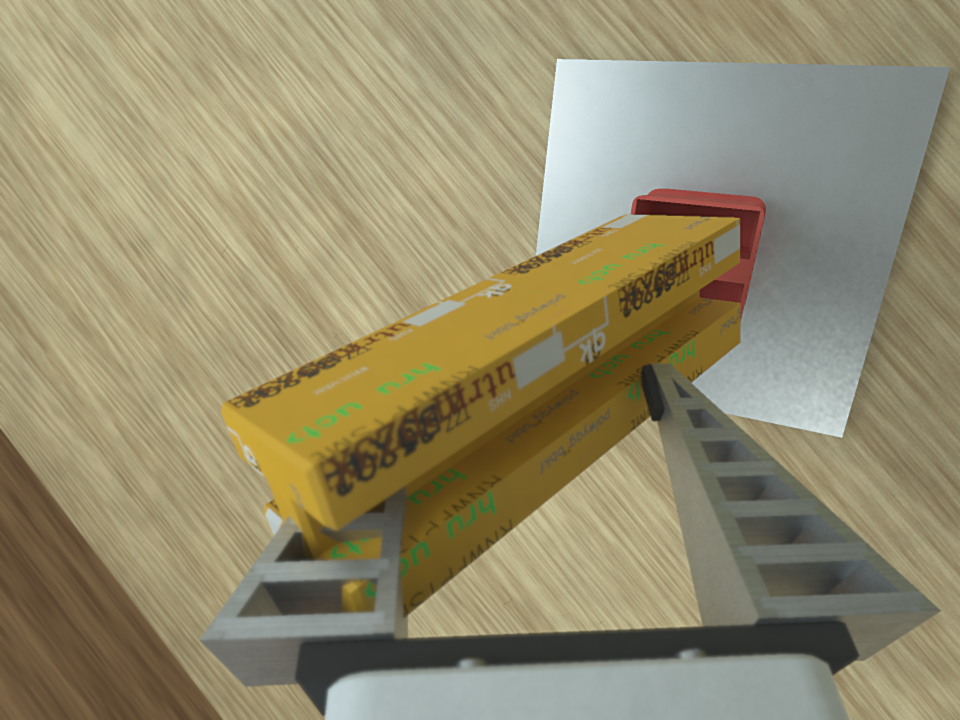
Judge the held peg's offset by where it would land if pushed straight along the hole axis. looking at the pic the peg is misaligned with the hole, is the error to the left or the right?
to the right
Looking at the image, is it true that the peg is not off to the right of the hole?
No
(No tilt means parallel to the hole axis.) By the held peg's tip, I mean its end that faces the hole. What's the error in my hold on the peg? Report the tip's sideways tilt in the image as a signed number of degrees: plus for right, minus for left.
24°
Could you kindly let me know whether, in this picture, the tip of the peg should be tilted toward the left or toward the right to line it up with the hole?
The tip should be tilted toward the left.
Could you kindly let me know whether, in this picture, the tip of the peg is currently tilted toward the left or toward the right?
The tip is tilted toward the right.
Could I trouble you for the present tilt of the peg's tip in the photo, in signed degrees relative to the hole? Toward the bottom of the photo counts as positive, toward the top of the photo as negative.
-14°
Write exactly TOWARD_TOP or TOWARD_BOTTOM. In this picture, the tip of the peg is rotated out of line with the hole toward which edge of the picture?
TOWARD_TOP
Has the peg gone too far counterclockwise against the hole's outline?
Yes
